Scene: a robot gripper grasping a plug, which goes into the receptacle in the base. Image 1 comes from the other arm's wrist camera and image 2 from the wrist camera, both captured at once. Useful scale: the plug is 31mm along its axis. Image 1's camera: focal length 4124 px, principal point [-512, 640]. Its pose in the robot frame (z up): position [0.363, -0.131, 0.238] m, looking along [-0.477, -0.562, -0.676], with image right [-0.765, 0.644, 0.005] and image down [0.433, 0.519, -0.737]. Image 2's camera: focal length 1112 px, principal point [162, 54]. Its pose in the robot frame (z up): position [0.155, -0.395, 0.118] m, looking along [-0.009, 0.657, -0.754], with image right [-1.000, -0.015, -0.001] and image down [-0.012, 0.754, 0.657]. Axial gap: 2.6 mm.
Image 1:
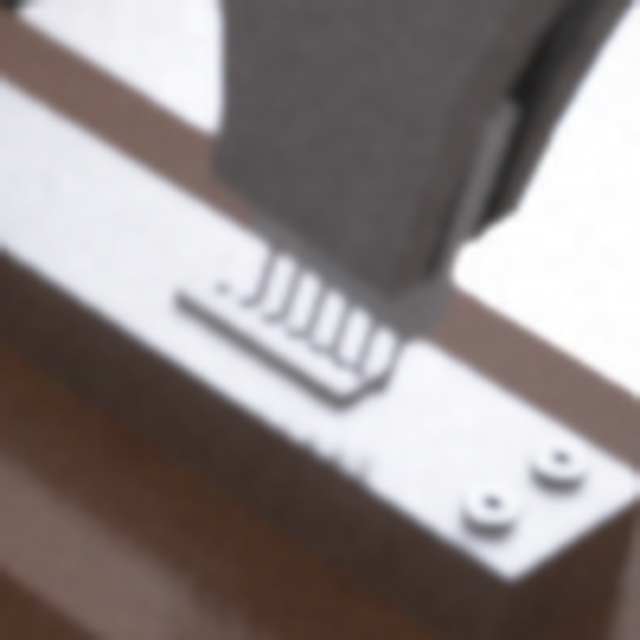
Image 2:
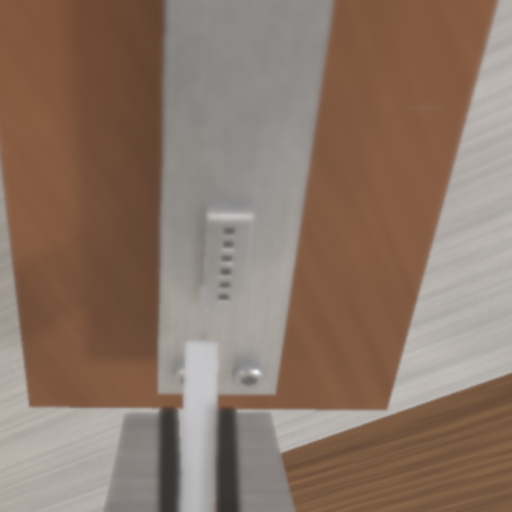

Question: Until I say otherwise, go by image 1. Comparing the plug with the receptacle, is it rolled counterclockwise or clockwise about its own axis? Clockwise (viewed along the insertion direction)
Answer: counterclockwise
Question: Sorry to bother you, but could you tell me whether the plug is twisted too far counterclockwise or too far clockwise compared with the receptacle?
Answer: Counterclockwise
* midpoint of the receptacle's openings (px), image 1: [281, 326]
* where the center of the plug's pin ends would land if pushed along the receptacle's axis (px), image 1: [314, 374]
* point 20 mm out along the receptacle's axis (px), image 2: [234, 416]
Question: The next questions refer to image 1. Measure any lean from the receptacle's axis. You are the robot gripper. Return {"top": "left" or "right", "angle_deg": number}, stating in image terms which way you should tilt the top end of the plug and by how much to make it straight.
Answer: {"top": "left", "angle_deg": 6}
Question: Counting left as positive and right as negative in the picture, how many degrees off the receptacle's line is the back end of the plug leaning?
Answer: -6°
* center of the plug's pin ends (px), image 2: [203, 313]
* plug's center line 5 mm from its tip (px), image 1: [334, 303]
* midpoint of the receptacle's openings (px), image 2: [226, 266]
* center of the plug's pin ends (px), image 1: [319, 348]
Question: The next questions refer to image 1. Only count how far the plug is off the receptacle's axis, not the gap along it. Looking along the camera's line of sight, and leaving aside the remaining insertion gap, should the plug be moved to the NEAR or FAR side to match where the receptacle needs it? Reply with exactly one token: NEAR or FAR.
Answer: FAR
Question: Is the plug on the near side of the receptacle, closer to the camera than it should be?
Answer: Yes
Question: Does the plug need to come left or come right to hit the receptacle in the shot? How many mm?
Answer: Left, 3.2 mm
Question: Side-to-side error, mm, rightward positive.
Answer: 3.2 mm
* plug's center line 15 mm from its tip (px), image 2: [200, 433]
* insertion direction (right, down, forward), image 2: [0.00, -0.66, 0.75]
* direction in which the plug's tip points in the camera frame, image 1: [-0.07, 0.63, 0.77]
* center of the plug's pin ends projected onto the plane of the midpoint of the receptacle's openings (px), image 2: [203, 295]
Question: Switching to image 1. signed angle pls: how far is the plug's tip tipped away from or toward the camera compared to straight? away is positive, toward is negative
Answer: +7°
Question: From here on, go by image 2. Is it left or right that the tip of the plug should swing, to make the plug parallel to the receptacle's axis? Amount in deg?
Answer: left, 3°
